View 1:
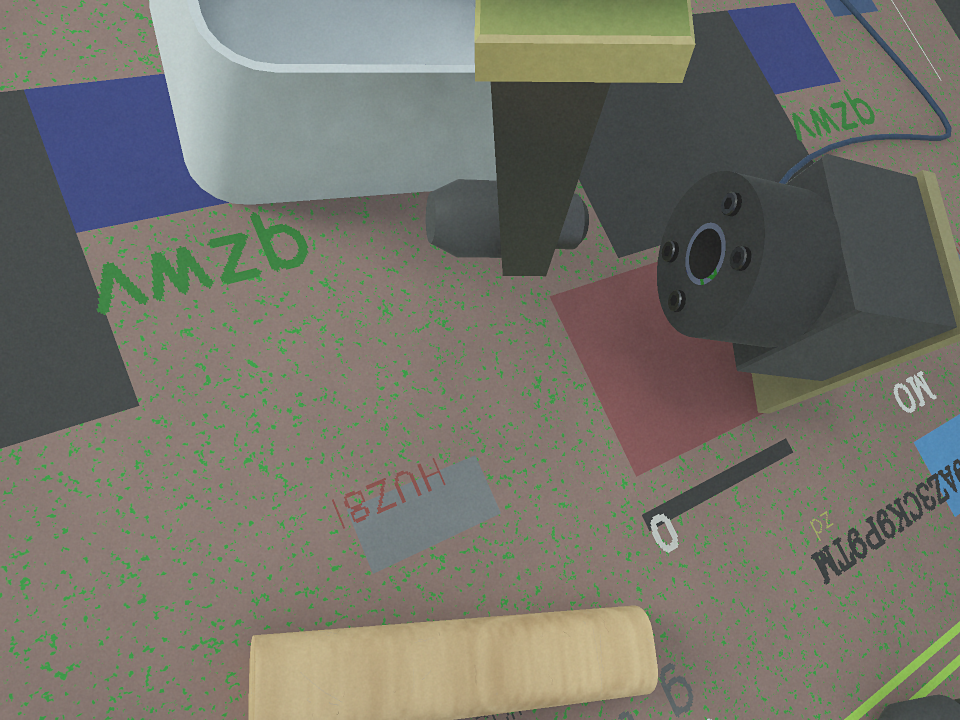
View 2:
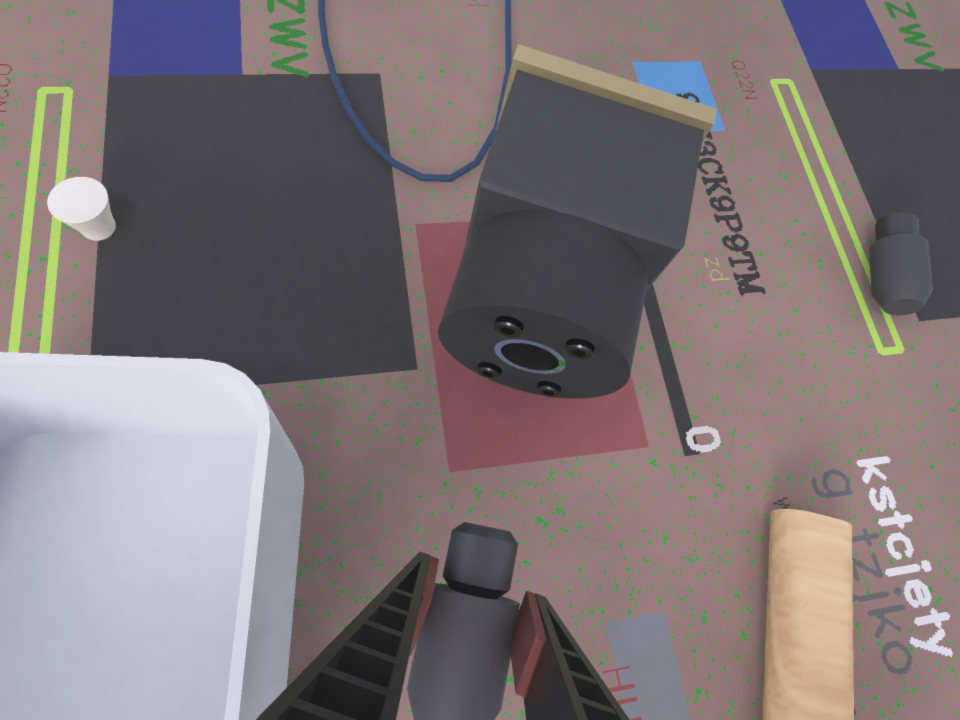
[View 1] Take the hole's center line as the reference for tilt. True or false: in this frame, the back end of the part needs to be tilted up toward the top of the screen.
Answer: True
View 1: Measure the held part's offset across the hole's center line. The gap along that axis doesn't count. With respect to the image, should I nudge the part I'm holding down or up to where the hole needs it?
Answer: down
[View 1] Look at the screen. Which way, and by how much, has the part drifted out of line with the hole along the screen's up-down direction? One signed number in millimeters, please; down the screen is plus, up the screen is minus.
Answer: -2 mm
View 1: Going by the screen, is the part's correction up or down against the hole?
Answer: The correction is down on the screen.
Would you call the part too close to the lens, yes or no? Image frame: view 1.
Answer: Yes
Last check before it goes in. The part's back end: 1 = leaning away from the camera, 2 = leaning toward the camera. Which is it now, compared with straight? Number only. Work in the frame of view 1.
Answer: 1
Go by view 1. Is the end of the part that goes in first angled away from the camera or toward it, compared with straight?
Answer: toward
